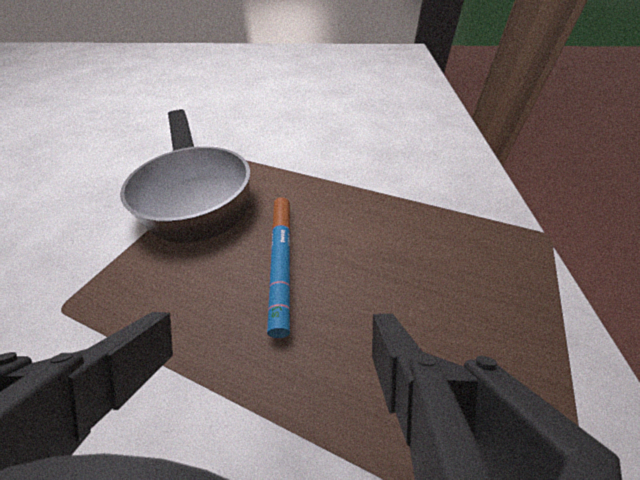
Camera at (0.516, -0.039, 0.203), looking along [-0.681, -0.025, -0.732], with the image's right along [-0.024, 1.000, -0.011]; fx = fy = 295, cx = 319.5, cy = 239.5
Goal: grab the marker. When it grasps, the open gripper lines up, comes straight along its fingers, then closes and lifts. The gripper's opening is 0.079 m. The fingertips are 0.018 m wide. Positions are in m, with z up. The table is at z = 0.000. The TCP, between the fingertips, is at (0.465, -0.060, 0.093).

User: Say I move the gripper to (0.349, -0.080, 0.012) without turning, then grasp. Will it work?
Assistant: Yes.
